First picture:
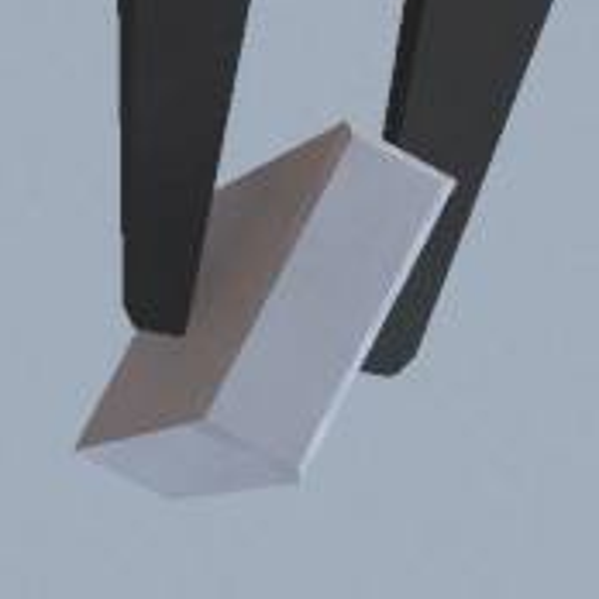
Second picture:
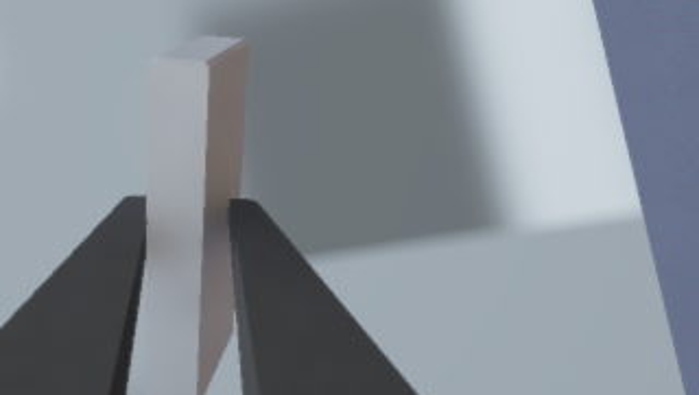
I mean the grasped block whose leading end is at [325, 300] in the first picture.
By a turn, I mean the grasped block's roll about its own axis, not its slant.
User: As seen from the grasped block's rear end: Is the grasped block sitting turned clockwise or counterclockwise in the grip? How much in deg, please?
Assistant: Counterclockwise, 17°
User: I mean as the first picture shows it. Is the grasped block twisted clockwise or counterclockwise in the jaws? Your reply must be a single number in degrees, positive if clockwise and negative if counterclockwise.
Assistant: 17
